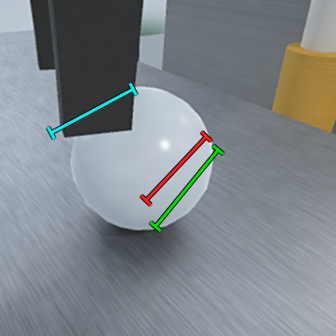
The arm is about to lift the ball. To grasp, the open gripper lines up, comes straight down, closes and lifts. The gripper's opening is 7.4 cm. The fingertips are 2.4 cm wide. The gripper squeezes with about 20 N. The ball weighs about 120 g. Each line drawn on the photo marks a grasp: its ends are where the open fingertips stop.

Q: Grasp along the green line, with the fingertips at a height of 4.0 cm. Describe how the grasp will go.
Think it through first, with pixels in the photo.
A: Open fingertips: (155, 226) and (218, 149)
Way in: a finger hits the ball at (200, 123).
Answer: A finger hits the ball on the way in.
